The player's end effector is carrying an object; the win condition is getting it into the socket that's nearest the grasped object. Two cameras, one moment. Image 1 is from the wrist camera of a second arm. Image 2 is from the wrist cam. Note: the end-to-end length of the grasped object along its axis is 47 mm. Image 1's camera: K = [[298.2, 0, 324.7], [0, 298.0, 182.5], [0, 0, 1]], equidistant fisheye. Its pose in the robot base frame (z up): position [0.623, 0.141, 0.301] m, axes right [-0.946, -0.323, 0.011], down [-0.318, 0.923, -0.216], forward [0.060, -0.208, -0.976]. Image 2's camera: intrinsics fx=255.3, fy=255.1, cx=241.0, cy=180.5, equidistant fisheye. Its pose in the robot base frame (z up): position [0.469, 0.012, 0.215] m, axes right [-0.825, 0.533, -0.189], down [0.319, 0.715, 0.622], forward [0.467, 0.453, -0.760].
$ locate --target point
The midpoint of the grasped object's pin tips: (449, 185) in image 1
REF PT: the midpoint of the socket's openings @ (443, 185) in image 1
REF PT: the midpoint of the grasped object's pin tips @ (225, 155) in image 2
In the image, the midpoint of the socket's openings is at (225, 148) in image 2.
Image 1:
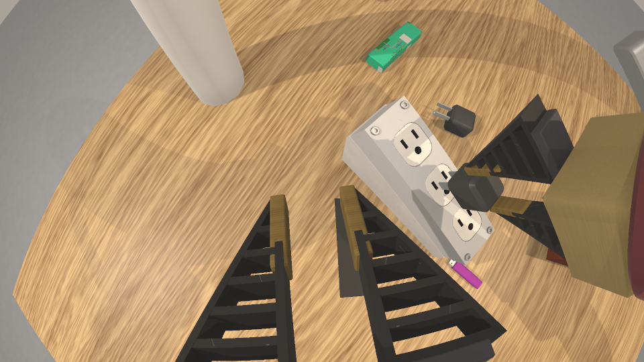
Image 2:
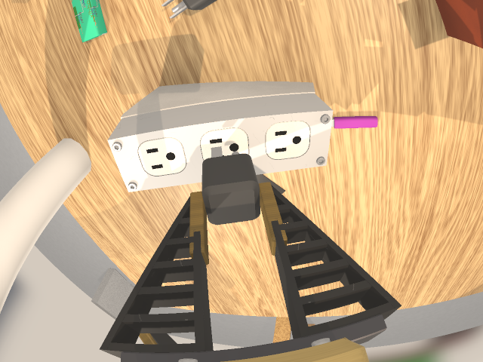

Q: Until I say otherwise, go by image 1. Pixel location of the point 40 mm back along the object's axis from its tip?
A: (483, 186)
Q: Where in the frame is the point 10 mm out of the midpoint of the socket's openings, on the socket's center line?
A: (450, 185)
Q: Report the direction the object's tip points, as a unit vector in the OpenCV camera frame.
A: [-0.22, -0.01, 0.98]
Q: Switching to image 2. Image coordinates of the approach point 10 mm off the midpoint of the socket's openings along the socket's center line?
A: (226, 156)
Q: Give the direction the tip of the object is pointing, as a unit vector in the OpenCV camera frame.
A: [-0.12, -0.61, 0.78]
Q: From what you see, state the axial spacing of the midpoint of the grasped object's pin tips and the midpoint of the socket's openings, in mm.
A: 8.3 mm
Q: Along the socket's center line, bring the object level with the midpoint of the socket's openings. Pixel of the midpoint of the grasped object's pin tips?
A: (225, 148)
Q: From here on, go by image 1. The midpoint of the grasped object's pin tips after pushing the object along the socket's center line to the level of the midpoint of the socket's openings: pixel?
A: (443, 185)
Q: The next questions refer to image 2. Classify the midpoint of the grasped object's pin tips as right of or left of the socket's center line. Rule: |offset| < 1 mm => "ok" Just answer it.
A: ok
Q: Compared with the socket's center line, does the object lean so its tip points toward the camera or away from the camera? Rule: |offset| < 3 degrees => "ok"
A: ok
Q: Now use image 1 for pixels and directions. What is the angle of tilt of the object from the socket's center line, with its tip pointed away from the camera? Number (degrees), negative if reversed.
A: 0
